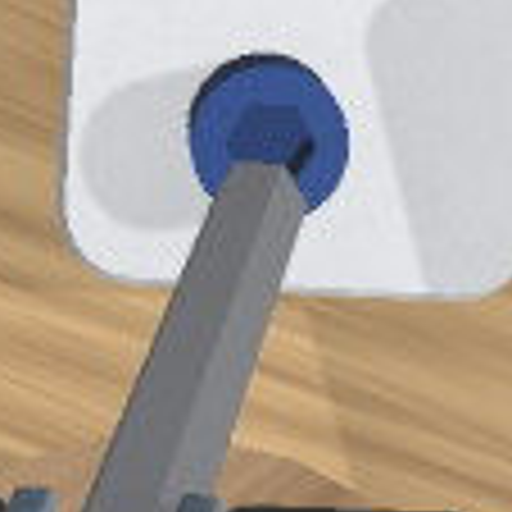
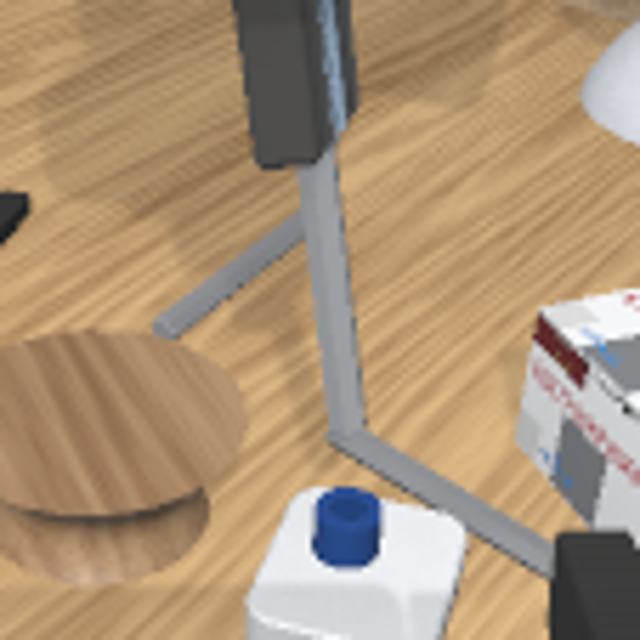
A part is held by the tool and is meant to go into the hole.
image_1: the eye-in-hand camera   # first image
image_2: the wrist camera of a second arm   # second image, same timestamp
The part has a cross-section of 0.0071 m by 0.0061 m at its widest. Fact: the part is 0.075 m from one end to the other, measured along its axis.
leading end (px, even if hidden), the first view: x=260, y=200
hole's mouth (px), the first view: x=270, y=145
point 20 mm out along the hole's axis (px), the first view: x=289, y=186
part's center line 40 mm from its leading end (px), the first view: x=161, y=465
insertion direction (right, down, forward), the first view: [-0.19, -0.14, 0.97]
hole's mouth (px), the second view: x=349, y=508
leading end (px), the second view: x=348, y=430
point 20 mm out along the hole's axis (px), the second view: x=357, y=420
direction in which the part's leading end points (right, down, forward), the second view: [0.13, 0.89, 0.44]
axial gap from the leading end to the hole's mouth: 16 mm
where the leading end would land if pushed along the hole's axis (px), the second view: x=342, y=501
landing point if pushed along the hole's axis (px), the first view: x=247, y=166
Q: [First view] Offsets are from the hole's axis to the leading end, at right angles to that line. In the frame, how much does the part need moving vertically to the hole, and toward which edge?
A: 2 mm, toward the top edge
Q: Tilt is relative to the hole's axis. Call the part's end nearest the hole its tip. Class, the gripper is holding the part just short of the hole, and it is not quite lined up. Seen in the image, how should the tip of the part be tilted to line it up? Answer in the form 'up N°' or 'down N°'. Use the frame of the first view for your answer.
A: down 12°
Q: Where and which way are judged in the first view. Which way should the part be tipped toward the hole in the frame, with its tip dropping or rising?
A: dropping
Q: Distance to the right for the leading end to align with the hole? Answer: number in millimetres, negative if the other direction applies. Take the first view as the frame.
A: 2
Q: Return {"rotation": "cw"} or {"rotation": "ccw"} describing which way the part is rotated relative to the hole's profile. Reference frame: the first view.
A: {"rotation": "ccw"}
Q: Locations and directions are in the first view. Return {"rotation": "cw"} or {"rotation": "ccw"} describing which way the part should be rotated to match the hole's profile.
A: {"rotation": "cw"}
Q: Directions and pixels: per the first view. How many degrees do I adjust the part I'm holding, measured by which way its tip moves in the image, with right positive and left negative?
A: -12°
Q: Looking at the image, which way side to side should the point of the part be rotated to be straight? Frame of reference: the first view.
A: Left
